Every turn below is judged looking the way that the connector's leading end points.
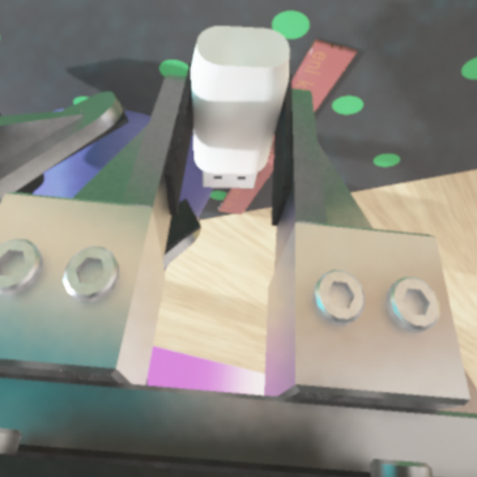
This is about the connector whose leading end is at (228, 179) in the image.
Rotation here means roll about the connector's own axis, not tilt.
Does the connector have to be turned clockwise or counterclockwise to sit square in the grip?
Clockwise
